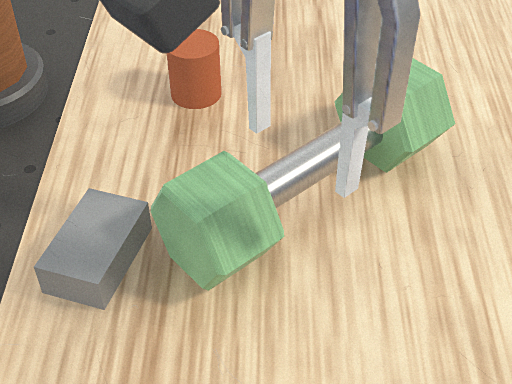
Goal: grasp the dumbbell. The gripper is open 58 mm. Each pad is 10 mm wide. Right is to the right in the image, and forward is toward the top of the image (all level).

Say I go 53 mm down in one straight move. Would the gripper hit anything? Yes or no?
Yes
